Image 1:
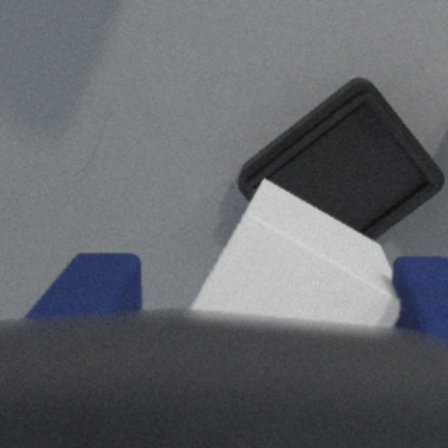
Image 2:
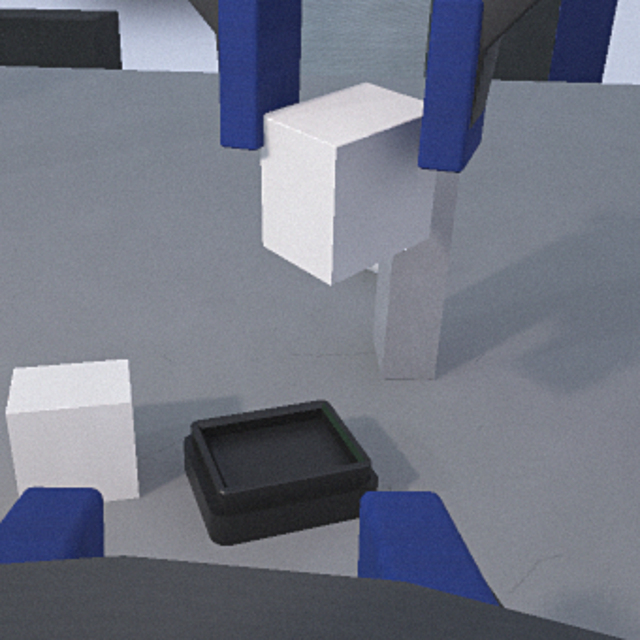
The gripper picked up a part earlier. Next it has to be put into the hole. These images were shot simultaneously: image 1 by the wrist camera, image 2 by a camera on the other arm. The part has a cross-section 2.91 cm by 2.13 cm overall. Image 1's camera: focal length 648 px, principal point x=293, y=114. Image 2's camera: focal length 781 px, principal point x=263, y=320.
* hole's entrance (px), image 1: x=342, y=188
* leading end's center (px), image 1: x=276, y=289
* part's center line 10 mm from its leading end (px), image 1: x=273, y=309
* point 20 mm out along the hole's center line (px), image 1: x=349, y=215
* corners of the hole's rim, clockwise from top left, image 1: x=256, y=189, x=364, y=105, x=429, y=186, x=321, y=266
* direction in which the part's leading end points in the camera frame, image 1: [0.03, -0.03, 1.00]
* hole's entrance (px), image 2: x=278, y=441
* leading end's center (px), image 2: x=346, y=242
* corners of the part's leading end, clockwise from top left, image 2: x=263, y=246, x=359, y=205, x=429, y=238, x=331, y=286
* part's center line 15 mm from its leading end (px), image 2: x=349, y=178
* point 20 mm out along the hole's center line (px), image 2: x=279, y=373
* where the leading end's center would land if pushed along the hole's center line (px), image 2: x=333, y=454
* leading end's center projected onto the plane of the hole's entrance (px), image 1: x=282, y=187
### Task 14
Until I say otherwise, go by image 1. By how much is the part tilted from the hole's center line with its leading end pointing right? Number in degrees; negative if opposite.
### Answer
1
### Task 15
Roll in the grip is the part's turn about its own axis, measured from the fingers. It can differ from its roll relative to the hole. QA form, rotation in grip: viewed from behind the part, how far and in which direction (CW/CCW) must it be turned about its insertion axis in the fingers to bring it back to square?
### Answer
29° CCW
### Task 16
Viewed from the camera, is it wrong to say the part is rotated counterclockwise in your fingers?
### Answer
Yes
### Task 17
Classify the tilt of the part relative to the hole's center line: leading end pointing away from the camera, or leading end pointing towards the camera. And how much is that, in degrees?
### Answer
9° away
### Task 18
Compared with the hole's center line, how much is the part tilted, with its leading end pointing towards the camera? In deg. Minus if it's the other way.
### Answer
-9
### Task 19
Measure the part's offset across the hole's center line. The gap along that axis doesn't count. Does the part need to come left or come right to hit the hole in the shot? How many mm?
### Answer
Right, 14.6 mm
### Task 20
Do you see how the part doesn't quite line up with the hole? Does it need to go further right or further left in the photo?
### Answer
It needs to go further right.
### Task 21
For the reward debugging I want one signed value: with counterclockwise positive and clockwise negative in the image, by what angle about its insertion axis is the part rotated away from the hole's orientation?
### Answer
22°
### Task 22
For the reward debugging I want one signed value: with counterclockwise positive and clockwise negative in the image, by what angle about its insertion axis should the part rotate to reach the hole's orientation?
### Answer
-22°
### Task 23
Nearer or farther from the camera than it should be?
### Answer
nearer
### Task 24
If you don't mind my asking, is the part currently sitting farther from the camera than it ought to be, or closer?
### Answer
closer
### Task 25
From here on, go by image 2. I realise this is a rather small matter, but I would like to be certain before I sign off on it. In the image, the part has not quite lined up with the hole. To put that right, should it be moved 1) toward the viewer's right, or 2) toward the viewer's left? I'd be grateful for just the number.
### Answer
2
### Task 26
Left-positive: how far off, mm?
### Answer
-14.0 mm
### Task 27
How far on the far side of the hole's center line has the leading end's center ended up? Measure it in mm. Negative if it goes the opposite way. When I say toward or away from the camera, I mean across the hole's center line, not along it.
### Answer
-4.5
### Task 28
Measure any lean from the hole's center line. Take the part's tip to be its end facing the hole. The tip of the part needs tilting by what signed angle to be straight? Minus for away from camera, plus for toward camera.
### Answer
+9°
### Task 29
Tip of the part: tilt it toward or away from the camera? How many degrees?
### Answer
Toward, 9°
